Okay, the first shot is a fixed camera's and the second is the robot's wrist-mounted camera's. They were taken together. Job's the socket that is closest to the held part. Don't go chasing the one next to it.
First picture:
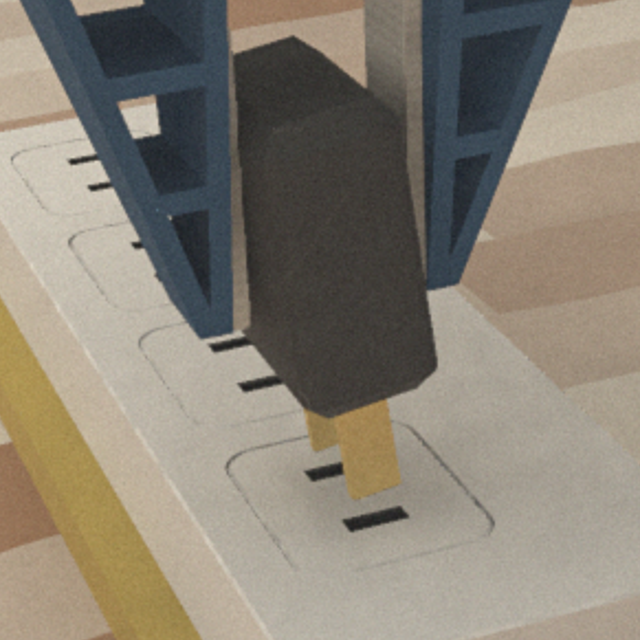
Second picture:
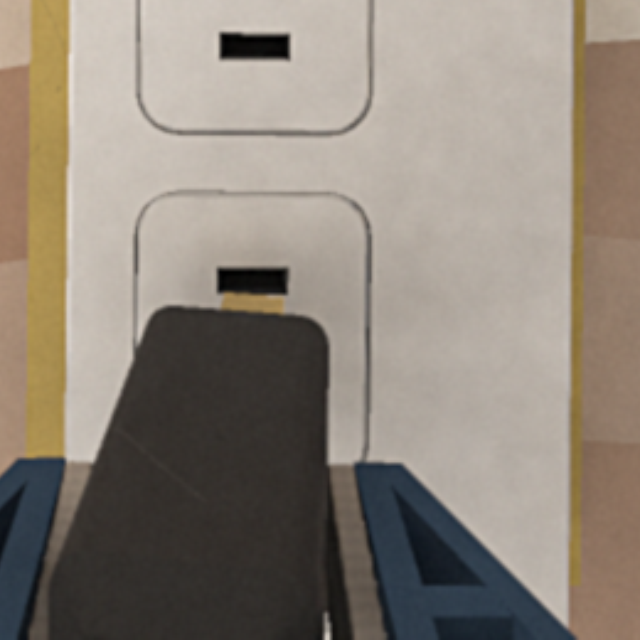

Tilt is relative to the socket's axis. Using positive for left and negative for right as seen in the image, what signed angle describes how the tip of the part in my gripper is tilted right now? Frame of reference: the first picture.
-7°
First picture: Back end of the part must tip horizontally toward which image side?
Right
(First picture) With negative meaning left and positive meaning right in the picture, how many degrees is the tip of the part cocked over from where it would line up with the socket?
7°
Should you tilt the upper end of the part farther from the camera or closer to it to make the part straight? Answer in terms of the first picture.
farther
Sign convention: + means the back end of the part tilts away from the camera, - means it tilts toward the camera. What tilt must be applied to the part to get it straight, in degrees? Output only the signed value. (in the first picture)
+2
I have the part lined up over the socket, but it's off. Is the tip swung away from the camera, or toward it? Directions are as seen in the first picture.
Away from the camera.
